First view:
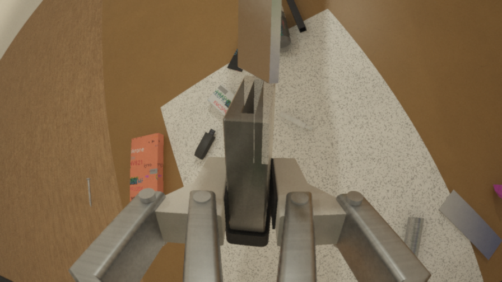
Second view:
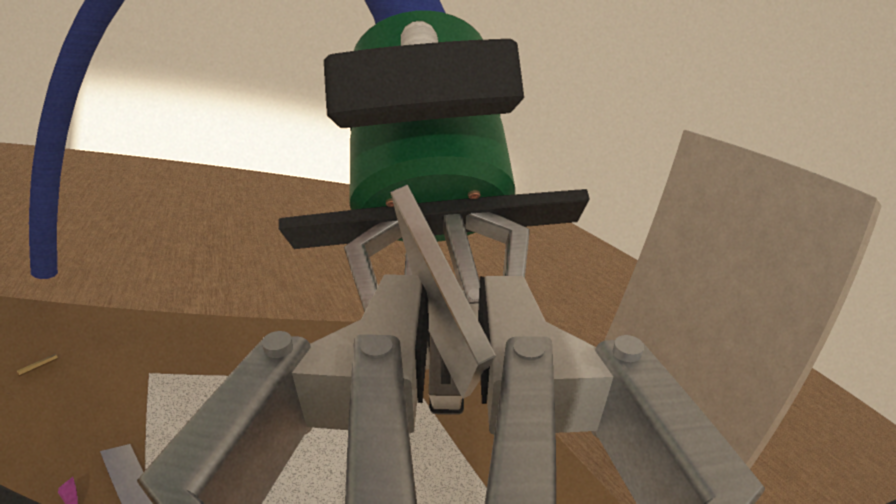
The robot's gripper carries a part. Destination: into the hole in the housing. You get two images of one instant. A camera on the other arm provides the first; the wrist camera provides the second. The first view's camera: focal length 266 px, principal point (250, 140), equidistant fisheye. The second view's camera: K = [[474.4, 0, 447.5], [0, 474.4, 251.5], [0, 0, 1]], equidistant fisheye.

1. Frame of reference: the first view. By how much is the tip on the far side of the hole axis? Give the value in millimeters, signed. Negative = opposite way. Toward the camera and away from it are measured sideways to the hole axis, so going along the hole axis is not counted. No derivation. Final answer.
6.5

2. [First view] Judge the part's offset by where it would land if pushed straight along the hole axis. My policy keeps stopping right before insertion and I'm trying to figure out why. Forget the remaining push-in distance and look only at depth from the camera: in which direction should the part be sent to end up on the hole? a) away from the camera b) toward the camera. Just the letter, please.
b

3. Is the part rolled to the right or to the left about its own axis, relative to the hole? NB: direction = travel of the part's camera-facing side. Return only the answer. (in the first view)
right

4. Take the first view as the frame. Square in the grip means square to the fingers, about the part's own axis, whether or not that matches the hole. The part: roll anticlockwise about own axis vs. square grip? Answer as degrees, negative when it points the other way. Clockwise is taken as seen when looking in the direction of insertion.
27

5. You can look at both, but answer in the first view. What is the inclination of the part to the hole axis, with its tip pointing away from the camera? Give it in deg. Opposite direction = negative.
-5

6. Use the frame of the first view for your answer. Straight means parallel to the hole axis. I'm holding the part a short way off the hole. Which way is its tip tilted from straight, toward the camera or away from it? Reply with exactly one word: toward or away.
toward

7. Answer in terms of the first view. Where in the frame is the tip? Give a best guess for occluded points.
(255, 74)

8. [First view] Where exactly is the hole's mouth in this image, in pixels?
(254, 93)

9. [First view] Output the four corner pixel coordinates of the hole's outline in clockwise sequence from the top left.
(254, 78), (263, 79), (254, 113), (241, 112)

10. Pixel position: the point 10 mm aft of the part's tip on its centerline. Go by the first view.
(255, 41)

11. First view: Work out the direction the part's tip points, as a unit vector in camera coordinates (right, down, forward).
[-0.02, 0.90, 0.43]

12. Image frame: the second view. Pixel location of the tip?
(447, 359)

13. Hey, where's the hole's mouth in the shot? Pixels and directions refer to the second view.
(446, 343)

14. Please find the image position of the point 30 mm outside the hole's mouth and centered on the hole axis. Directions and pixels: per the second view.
(445, 315)

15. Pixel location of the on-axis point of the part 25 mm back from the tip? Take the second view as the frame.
(446, 347)

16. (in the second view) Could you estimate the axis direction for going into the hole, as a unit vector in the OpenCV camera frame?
[0.01, 0.43, 0.90]

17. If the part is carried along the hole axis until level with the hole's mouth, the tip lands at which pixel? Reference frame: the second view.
(447, 361)

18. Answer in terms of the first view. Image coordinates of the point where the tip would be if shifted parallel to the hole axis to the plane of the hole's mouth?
(255, 85)

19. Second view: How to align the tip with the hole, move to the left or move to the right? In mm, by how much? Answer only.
0.4 mm left
